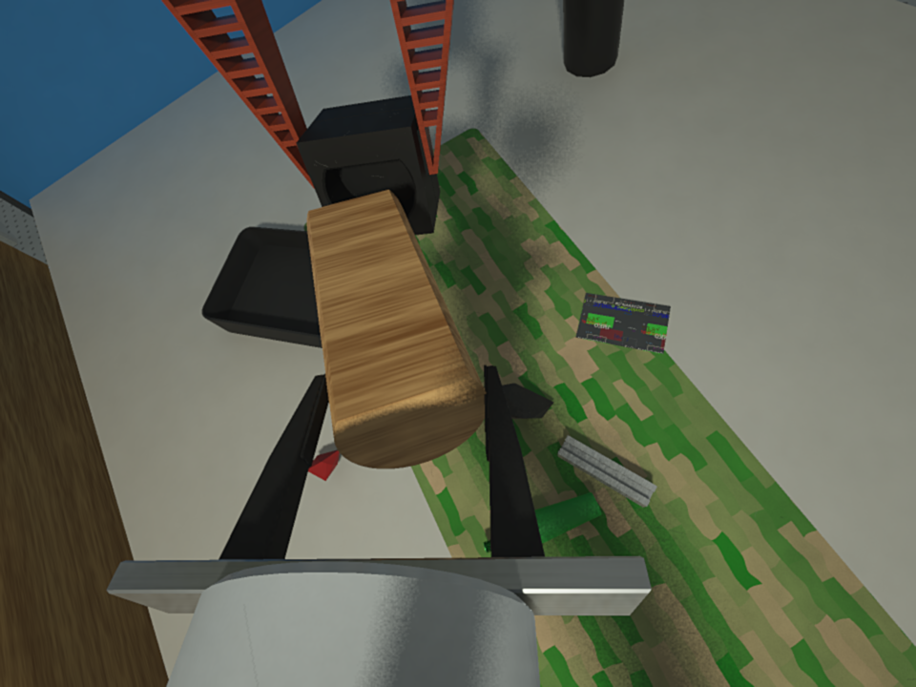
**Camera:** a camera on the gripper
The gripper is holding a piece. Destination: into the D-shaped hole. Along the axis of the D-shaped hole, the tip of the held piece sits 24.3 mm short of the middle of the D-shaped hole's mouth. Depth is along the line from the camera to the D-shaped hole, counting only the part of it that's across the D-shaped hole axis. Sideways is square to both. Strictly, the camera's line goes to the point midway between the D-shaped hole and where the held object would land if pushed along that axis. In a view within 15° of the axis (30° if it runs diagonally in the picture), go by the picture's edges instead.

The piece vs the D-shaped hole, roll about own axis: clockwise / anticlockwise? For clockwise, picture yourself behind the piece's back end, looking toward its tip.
clockwise

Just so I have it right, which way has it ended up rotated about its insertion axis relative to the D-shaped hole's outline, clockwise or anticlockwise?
Clockwise

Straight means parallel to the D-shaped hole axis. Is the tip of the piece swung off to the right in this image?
No.

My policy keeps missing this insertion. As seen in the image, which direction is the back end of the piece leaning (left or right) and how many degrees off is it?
Right, 17 degrees

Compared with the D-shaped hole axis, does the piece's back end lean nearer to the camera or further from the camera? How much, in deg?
nearer, 10 degrees

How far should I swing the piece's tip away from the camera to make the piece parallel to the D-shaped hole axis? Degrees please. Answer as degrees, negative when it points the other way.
-10

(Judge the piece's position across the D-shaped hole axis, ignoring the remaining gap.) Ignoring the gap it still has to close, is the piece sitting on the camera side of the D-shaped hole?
No

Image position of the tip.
(357, 225)

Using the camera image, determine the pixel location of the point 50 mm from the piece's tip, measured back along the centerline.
(377, 294)

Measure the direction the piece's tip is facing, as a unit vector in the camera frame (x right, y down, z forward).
[-0.30, -0.67, 0.67]

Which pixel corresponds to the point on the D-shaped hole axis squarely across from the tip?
(359, 217)

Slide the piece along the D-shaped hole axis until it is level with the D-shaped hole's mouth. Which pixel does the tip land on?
(368, 198)

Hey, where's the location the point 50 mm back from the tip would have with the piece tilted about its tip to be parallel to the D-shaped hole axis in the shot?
(328, 299)
